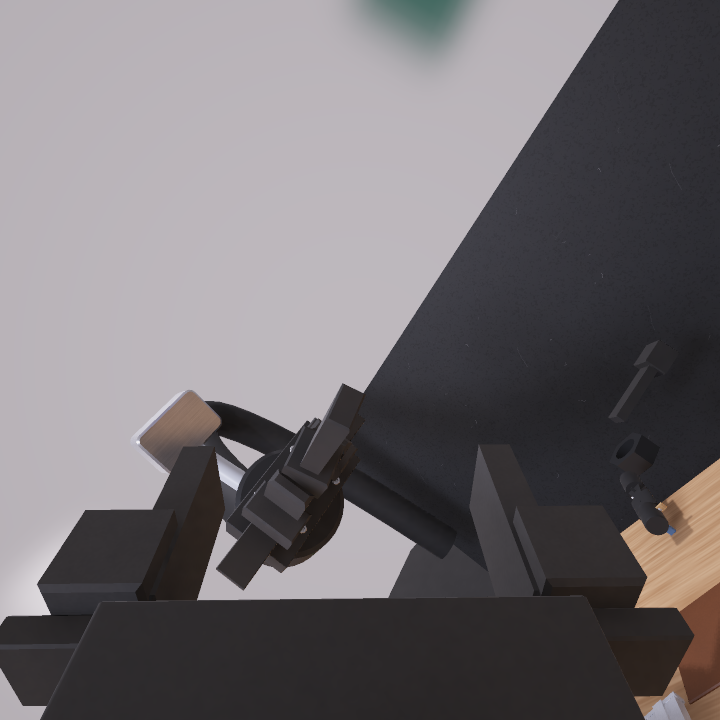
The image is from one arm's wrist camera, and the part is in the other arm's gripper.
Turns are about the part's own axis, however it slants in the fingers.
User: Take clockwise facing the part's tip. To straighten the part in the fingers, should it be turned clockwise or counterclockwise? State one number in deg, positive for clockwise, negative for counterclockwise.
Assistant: +12
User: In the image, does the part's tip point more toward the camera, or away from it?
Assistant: Toward
